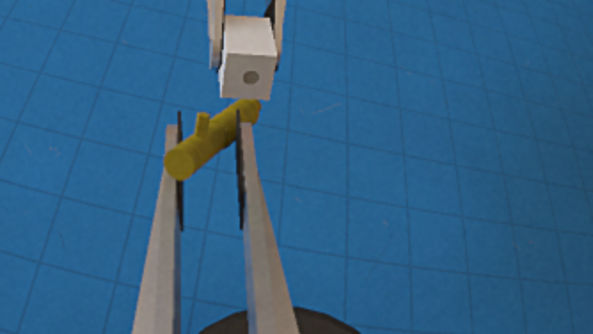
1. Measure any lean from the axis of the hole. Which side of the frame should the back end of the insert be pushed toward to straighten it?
Right
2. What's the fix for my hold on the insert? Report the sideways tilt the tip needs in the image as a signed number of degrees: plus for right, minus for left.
-19°
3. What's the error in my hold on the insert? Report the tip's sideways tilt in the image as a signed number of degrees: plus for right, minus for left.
19°
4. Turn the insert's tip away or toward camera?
toward
